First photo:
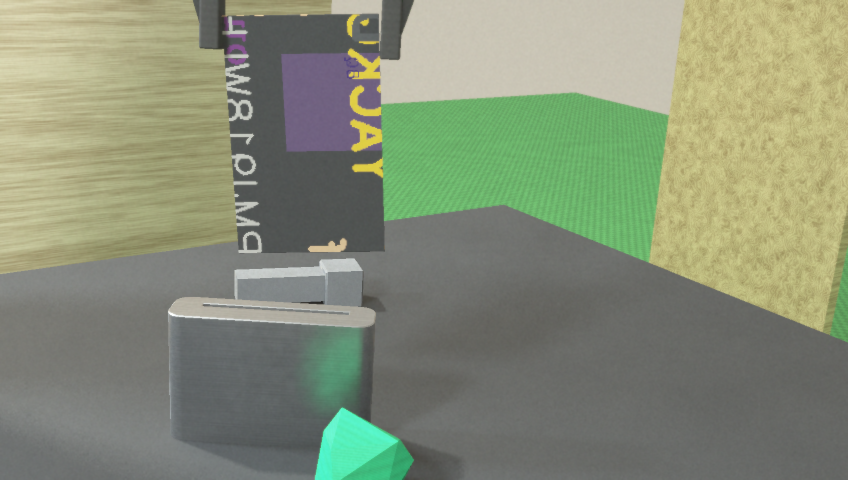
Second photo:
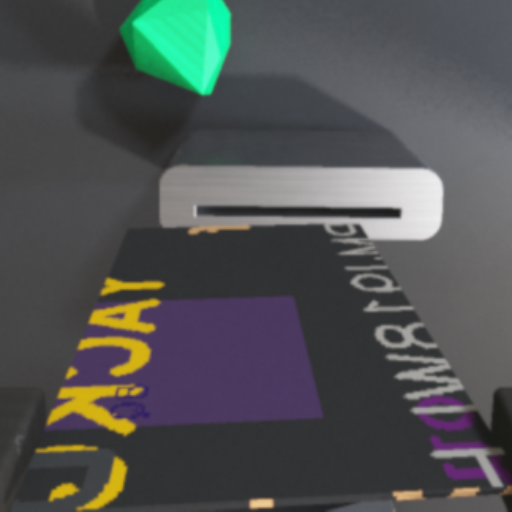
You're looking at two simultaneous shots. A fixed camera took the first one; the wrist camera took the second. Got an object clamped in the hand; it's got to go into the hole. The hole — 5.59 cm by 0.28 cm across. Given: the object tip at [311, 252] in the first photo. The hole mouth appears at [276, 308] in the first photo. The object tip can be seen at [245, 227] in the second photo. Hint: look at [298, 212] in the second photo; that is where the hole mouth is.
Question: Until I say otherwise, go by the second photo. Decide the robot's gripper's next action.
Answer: Tilt the object's rear end 4 deg left, pivoting on its tip. Shift the object 13.5 mm right and 4.9 mm away from the camera. Then push it straight in.
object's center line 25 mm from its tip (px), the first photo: [308, 186]
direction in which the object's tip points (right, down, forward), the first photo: [0.01, 0.95, 0.31]
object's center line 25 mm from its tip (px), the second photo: [249, 269]
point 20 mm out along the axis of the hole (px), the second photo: [301, 238]
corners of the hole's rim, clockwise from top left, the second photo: [195, 206], [400, 208], [400, 218], [195, 216]
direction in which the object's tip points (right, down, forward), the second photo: [-0.07, -0.12, 0.99]
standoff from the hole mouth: 25.2 mm
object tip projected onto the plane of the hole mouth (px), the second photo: [248, 195]
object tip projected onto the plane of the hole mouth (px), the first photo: [310, 315]

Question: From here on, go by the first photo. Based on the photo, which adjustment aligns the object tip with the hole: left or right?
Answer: left

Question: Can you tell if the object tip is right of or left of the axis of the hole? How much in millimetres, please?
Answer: 12.9 mm right

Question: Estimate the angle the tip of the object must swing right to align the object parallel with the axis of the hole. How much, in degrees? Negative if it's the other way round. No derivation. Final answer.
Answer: -4

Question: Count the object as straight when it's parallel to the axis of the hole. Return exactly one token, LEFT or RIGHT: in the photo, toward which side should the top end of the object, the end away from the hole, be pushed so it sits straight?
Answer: RIGHT
